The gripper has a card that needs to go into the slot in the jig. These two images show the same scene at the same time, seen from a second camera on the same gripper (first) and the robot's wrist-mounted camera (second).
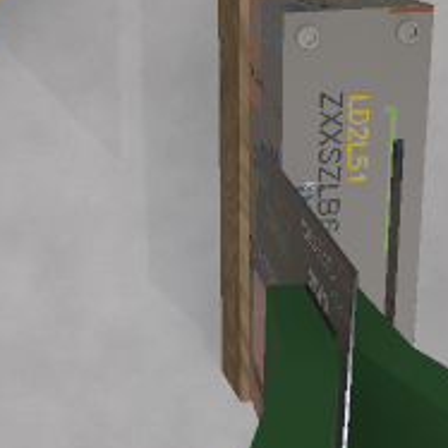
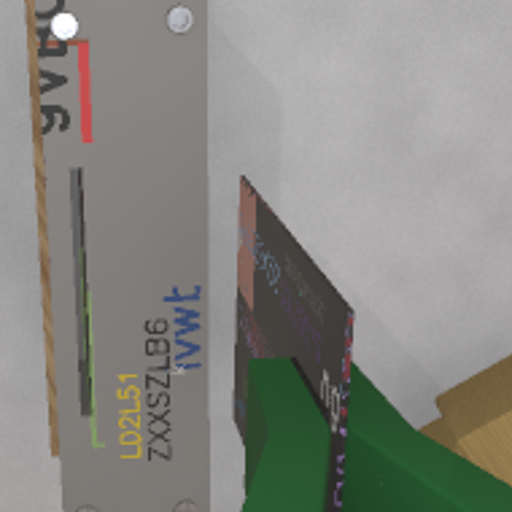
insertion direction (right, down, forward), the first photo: [-0.01, -0.33, 0.94]
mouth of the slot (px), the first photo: (392, 252)
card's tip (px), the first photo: (256, 252)
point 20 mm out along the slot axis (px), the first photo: (418, 281)
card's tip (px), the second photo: (238, 300)
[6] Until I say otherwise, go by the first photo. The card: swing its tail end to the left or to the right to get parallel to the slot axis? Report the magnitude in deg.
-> 0 deg
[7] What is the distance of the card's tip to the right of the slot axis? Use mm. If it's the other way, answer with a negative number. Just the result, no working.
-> -33.3
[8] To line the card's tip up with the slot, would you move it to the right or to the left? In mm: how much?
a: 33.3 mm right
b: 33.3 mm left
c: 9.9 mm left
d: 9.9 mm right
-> a
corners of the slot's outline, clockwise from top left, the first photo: (392, 139), (404, 139), (392, 356), (382, 356)
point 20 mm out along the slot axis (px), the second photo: (84, 328)
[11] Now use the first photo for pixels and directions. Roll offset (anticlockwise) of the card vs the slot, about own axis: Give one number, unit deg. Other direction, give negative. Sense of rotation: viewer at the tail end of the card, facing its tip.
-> -1
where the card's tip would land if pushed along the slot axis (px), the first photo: (255, 250)
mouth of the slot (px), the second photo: (81, 297)
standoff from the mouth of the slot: 1.5 mm
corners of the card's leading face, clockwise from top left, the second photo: (239, 182), (244, 182), (237, 411), (232, 411)
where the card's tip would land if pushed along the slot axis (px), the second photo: (237, 298)
